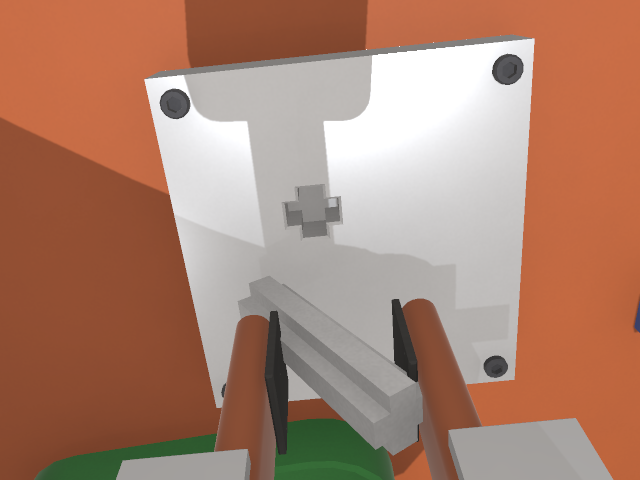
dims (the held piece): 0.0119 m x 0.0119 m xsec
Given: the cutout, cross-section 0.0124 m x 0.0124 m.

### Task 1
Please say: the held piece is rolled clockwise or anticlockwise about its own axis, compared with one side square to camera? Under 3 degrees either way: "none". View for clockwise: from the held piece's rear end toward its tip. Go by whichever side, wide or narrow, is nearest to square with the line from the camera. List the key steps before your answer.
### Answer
Across its tip, its midline runs from (239, 311) to (285, 293)
Square to the camera, that would run from (245, 322) to (279, 282)
So it's rolled about 35° clockwise
Answer: clockwise

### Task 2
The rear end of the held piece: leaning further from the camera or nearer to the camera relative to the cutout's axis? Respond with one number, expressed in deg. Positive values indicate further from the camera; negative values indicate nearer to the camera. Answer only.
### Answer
-7

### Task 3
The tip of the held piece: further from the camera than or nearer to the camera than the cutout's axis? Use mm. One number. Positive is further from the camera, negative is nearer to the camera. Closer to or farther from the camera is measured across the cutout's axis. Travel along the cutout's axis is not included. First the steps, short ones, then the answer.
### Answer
Tip at (262, 302), cutout at (312, 213)
Gap along the axis ≈ 8.0 mm
Pushed straight in, it lands at (265, 285)
Its miss has a component of 74.9 px further from the camera
Scale that way ≈ 3.82 px/mm
Offset = 74.9 / 3.82 = 19.6 mm
Answer: 19.6

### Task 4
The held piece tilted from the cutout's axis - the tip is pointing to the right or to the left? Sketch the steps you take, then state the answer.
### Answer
Tip at (262, 302)
30 mm back along its center line: (335, 362)
If it were straight, that would be at (251, 386)
The difference has a component of 83.2 px to the right
At about 5.44 px/mm, that's 83.2 / 5.44 = 15.3 mm
Its rear end leans asin(15.3 / 30) = 31° that way, so its tip points to the left
Answer: left

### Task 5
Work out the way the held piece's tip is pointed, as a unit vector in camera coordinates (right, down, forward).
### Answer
[-0.54, -0.29, 0.79]

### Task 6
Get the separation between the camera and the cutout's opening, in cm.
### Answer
12.6 cm

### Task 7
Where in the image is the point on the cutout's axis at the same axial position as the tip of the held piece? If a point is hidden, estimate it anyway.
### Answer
(313, 226)
